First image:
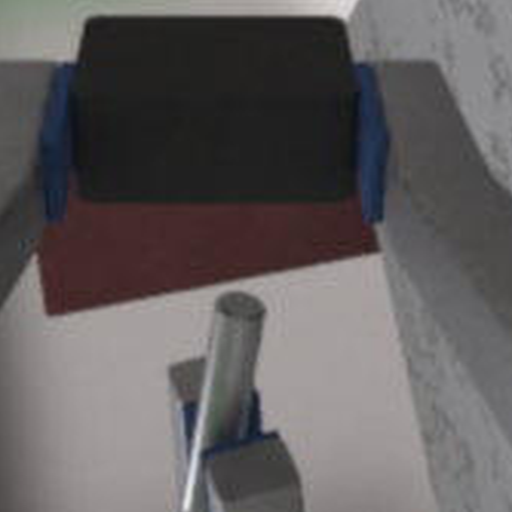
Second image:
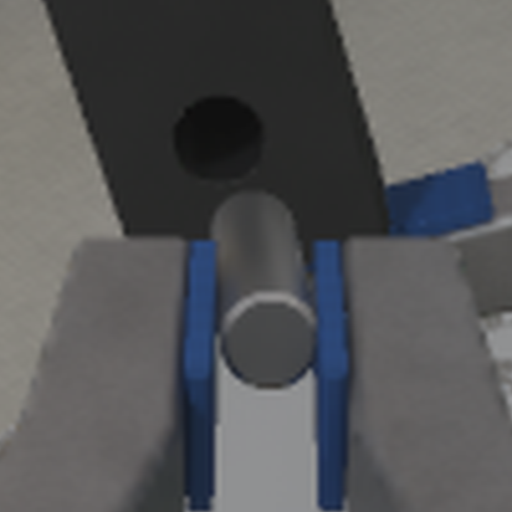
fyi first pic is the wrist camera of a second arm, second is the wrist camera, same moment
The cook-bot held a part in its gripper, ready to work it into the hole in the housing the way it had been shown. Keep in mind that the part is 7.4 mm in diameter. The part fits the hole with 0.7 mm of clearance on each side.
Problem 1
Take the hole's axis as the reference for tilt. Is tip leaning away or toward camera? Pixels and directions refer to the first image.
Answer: away

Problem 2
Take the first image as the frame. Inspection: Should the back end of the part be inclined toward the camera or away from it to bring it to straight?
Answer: The back end should be inclined 4° away from the camera.

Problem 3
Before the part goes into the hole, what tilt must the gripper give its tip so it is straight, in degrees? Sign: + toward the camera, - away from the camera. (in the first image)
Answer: +4°

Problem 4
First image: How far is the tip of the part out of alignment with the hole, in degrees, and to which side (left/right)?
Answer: 8 degrees, right

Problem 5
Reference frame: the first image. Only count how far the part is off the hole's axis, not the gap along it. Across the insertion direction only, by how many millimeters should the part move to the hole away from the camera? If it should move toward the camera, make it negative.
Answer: +3 mm

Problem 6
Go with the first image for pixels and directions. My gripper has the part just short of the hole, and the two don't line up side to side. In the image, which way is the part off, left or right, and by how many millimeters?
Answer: Right, 1 mm

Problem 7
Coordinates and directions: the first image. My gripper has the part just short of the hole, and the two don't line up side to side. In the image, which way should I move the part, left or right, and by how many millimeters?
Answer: Left, 1 mm
